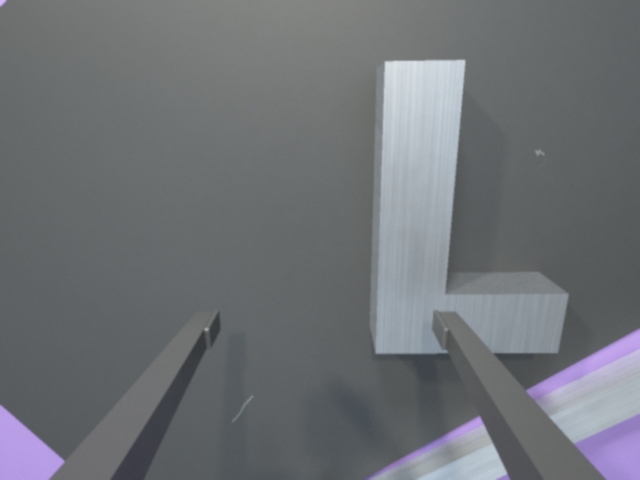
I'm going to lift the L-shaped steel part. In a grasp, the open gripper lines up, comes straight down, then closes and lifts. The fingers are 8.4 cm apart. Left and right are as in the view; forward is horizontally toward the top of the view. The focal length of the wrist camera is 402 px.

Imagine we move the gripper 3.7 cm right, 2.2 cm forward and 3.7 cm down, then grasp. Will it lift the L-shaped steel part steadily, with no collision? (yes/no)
yes

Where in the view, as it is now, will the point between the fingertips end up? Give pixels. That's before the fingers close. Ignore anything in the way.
(404, 240)

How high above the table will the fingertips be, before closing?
0.9 cm

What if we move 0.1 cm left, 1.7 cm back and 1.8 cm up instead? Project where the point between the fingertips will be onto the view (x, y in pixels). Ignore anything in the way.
(323, 383)

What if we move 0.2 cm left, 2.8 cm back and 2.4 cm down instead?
(321, 349)
